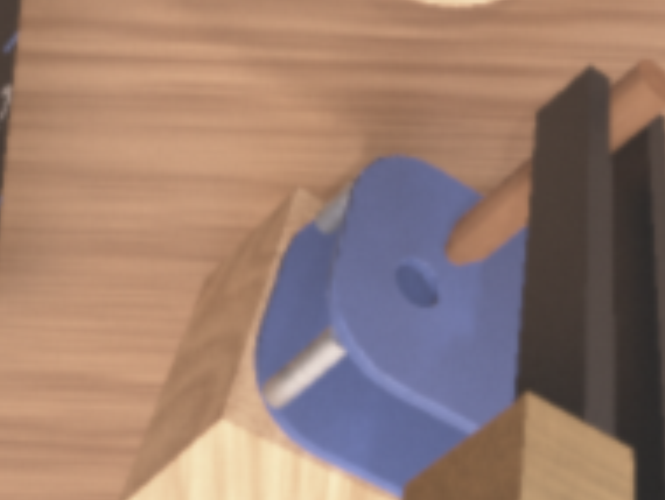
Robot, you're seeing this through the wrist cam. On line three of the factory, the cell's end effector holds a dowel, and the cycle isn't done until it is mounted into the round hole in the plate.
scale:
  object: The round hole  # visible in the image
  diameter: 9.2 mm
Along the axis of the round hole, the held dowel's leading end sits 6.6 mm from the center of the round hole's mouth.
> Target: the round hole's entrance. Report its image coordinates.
(418, 282)

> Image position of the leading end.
(455, 253)

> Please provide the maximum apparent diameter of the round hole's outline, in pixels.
54

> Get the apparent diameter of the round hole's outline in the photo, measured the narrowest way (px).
36

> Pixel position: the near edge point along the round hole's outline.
(404, 294)

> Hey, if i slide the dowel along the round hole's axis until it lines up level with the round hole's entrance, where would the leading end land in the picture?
(431, 273)

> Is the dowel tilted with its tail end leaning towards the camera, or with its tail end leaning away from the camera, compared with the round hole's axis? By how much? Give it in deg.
0°

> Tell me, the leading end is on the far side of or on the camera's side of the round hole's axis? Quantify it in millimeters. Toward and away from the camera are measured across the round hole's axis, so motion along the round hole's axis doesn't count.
4.1 mm to the far side

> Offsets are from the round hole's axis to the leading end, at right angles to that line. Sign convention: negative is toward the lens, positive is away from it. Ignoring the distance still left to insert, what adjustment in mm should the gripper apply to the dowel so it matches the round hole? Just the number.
-4.1
